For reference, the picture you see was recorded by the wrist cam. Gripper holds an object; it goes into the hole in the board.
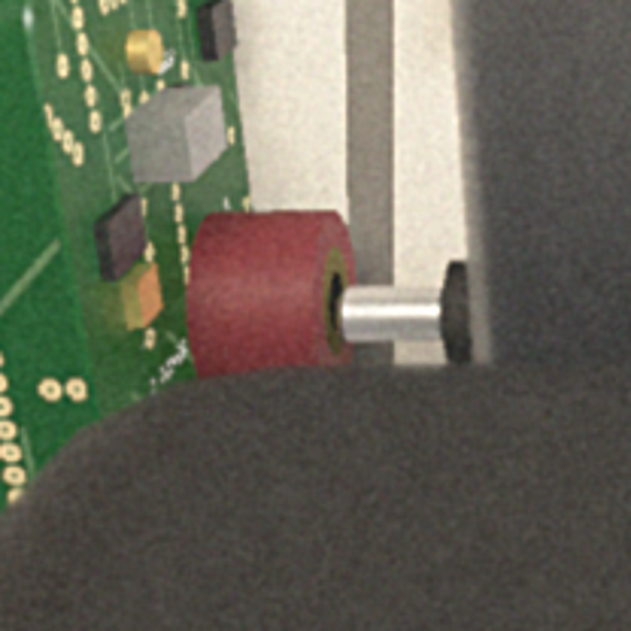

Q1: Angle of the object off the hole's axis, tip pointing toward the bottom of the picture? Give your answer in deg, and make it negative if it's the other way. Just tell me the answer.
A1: 0
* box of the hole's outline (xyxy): [328, 270, 343, 331]
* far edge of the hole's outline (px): [343, 301]
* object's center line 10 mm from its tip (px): [441, 313]
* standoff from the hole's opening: 1.2 mm

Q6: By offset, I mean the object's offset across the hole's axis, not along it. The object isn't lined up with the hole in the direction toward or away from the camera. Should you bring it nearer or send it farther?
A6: Farther

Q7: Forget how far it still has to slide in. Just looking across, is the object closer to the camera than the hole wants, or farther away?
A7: closer
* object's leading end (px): [341, 314]
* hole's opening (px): [336, 301]
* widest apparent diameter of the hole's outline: 61 px
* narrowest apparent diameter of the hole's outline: 15 px
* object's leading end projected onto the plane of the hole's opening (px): [328, 314]
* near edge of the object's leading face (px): [336, 314]
